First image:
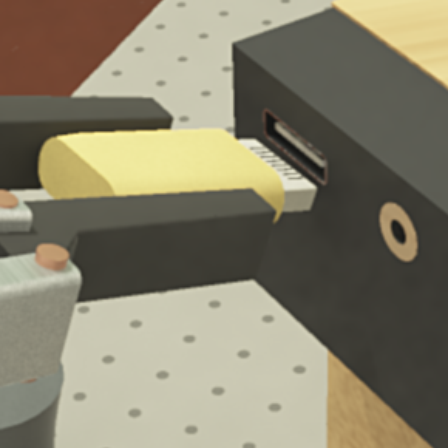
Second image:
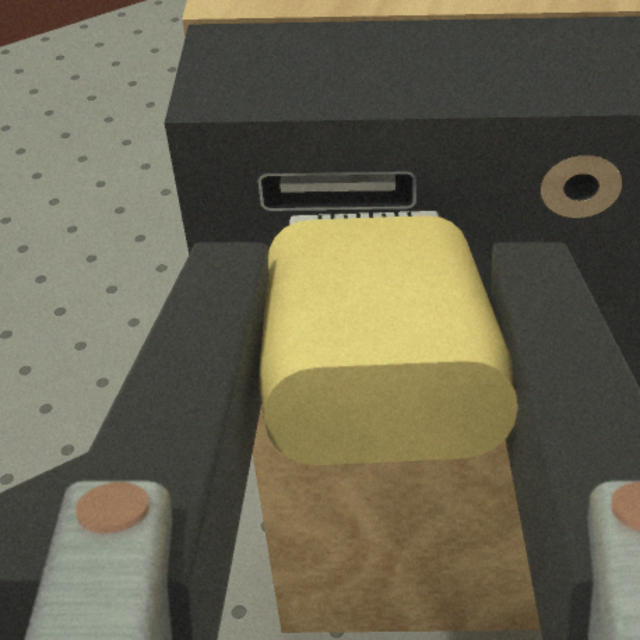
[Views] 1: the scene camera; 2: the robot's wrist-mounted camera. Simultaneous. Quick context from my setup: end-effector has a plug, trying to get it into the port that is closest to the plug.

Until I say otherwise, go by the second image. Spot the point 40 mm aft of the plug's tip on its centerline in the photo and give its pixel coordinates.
(388, 392)
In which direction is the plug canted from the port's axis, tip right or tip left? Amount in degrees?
left, 3°
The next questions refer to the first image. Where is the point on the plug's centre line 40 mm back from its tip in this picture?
(95, 185)
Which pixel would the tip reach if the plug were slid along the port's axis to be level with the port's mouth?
(305, 165)
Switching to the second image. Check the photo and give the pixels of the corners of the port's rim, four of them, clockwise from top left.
(260, 176), (413, 173), (413, 205), (264, 208)
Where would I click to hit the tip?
(364, 229)
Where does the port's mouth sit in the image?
(337, 191)
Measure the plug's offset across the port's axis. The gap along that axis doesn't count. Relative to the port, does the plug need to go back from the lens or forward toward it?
Forward toward the lens, 1.9 mm.
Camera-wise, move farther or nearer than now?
Nearer
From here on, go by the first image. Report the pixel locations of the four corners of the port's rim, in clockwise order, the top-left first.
(265, 109), (325, 158), (325, 184), (265, 134)
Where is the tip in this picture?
(282, 174)
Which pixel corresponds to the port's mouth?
(294, 146)
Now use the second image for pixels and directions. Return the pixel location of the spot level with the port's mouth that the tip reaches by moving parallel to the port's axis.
(364, 203)
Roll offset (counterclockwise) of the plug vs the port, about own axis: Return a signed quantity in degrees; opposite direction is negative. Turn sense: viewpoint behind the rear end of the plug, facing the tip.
-1
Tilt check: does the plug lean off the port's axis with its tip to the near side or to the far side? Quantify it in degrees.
far side, 21°
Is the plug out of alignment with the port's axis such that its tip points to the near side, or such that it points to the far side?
far side
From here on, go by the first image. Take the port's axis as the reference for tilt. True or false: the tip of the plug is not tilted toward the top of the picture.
True
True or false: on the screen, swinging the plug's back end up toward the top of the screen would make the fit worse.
True
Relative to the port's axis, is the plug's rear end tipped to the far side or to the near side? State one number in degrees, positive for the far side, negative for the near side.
-17
